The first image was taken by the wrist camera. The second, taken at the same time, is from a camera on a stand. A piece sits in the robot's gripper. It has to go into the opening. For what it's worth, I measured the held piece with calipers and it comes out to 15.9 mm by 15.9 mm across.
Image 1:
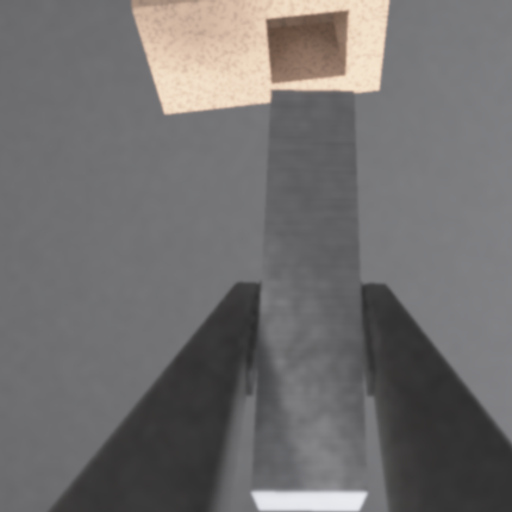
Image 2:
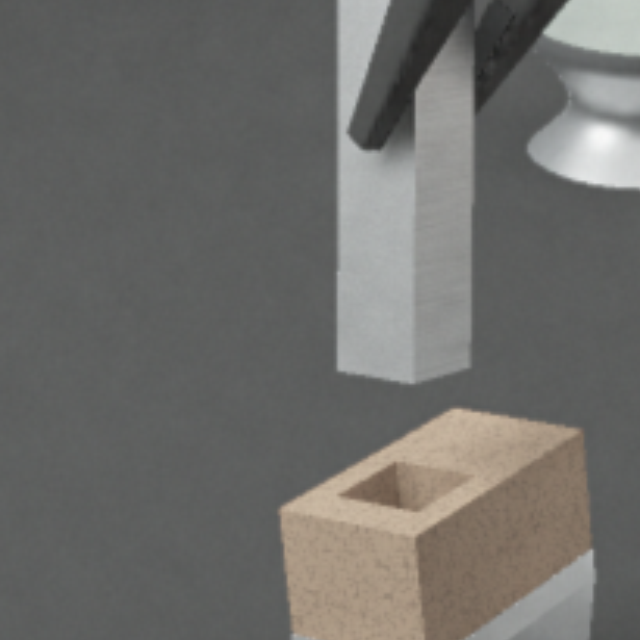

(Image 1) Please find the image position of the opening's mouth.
[308, 49]
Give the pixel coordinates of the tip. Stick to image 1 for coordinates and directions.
[312, 120]
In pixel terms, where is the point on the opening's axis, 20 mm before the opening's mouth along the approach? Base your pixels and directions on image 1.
[321, 118]
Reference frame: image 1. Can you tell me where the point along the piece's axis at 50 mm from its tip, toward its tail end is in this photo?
[310, 348]
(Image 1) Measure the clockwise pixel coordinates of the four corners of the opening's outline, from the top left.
[265, 18], [348, 10], [345, 75], [271, 84]
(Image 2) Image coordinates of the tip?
[404, 368]
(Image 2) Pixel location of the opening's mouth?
[406, 486]
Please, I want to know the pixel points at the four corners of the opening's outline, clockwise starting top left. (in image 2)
[335, 496], [395, 460], [476, 475], [417, 512]
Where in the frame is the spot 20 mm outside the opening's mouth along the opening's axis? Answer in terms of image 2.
[396, 374]
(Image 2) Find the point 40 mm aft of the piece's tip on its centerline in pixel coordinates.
[406, 132]
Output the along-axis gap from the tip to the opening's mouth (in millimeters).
20.4 mm
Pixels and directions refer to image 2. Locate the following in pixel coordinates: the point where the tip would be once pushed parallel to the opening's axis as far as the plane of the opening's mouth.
[414, 482]
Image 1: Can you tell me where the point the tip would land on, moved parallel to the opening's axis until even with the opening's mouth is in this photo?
[299, 48]
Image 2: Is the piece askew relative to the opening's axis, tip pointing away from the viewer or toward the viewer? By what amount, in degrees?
toward, 6°
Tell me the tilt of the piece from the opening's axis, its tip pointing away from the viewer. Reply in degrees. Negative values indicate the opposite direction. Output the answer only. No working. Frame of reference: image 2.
-6
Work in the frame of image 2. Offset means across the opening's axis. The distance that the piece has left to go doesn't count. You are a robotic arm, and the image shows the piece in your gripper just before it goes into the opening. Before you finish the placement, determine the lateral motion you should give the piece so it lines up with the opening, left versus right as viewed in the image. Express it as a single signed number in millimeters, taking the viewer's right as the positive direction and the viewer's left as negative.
-1.5 mm
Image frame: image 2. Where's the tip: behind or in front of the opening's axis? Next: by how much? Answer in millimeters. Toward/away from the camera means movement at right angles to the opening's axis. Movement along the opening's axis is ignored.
behind, 1.3 mm
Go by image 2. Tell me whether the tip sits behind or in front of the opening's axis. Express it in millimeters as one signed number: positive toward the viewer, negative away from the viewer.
-1.3
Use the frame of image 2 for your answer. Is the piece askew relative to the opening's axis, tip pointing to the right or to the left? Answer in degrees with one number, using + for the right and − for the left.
-6
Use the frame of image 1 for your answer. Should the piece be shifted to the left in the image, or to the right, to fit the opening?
It should be shifted to the right.
